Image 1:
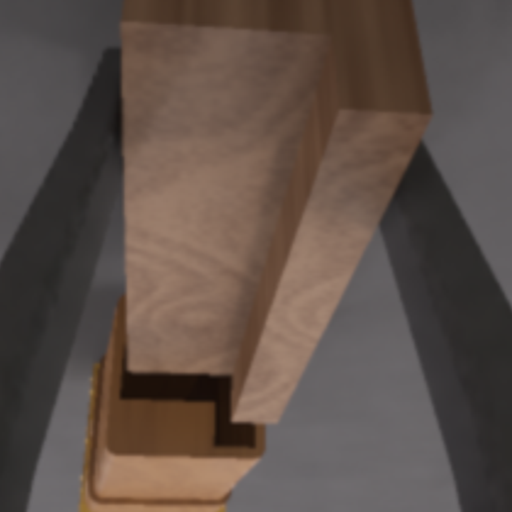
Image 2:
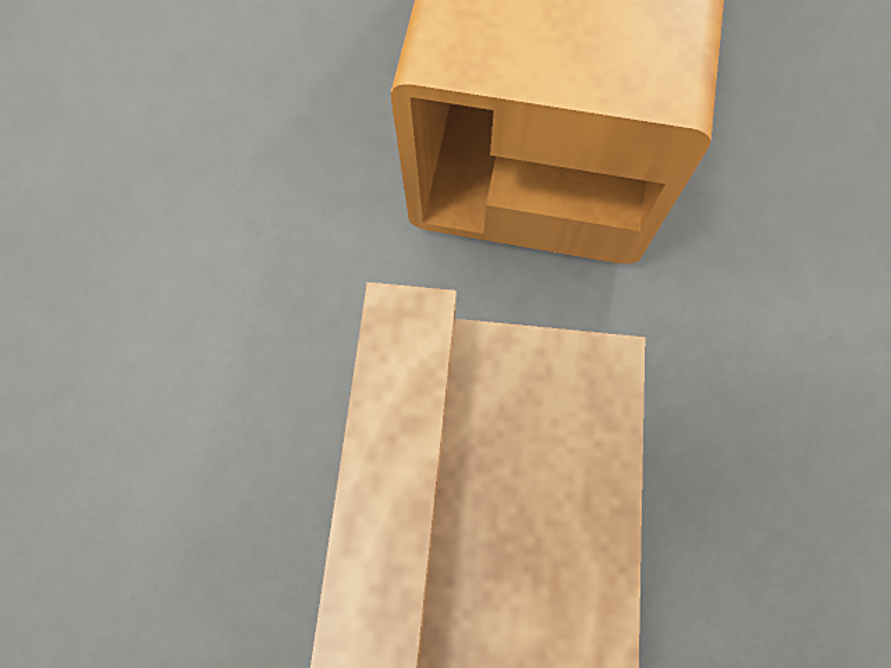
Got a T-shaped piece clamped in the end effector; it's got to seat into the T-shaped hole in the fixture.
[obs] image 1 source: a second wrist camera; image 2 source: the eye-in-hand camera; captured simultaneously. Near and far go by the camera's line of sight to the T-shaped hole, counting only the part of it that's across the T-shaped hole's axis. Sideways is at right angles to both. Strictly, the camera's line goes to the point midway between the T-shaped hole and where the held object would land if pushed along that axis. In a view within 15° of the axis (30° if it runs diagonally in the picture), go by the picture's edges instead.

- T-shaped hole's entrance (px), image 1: [188, 372]
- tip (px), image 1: [203, 342]
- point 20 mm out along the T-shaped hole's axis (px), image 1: [199, 349]
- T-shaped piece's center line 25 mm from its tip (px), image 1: [210, 306]
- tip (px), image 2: [505, 339]
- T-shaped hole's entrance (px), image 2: [533, 189]
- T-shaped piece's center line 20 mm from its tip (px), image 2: [494, 474]
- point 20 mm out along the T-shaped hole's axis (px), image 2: [512, 303]
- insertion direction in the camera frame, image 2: [0.19, -0.93, 0.30]
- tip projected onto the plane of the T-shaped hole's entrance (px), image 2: [532, 189]
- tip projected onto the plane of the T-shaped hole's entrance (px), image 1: [189, 372]
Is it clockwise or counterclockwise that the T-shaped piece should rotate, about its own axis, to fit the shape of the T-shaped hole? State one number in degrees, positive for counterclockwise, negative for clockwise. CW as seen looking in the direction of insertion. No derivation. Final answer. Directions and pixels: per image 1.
1
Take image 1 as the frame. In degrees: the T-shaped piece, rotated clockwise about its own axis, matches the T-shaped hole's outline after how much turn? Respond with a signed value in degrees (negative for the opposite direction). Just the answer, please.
-1
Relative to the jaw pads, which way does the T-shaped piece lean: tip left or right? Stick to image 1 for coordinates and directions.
left
